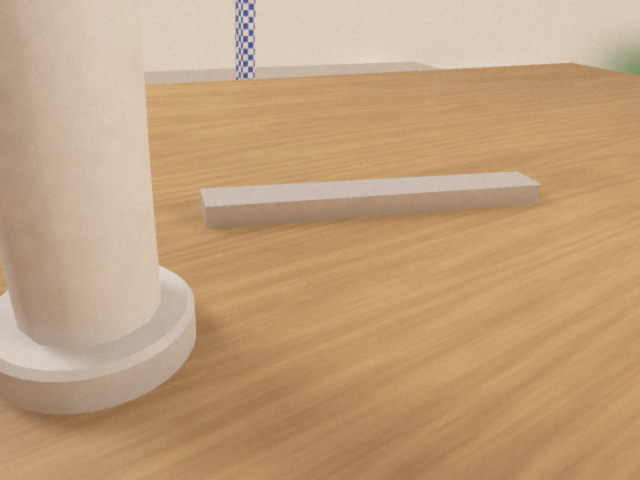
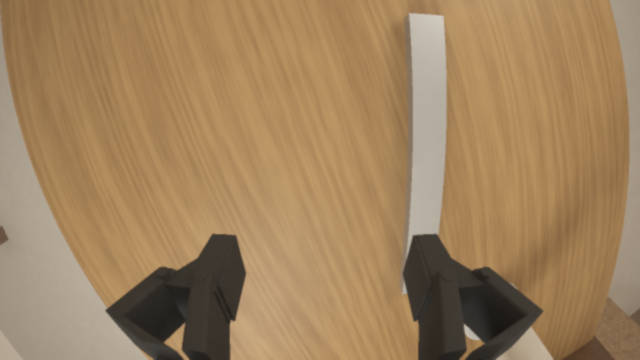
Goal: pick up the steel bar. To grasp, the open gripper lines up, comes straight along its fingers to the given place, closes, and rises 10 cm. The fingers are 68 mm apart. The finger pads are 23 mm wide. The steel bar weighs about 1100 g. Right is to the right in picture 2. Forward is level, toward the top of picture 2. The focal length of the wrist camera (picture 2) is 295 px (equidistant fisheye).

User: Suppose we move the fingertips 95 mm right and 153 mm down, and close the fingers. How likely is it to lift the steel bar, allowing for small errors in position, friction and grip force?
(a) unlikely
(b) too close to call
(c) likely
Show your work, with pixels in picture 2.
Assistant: Open fingertips: [391, 164] and [459, 165]
Their height above the table: 8 mm
Way in: clear.
The fingers overlap it by 12 mm from their tips.
Width at the pads: 32 mm
Once gripped, the pads press on it head-on.
Weight: about 1100 g
Center of mass: [425, 167]
The pads can hold that.
Answer: c

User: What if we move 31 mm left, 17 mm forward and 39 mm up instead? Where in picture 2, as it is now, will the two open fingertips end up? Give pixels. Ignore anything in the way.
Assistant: [114, 264] and [335, 281]

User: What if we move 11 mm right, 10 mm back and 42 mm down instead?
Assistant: [282, 232] and [405, 231]

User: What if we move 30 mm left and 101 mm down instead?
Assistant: [237, 181] and [329, 181]

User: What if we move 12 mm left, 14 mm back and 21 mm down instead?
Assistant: [232, 255] and [369, 257]

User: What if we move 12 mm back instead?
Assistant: [245, 279] and [403, 279]

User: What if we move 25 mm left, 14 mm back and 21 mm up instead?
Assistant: [175, 306] and [348, 318]
